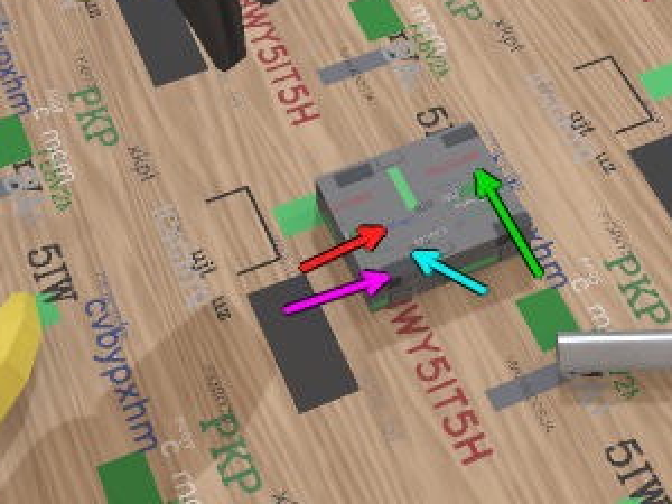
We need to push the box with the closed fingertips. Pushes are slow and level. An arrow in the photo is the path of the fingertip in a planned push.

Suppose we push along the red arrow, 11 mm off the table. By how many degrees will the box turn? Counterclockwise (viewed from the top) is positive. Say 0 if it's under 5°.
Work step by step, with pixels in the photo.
The push goes from (303, 267) to (381, 231).
In the photo, it goes mostly right.
The center of mass is at (422, 214).
The push's line passes through the center of mass.
Pushing right, through the center of mass, slides it with almost no turn.
Answer: 0
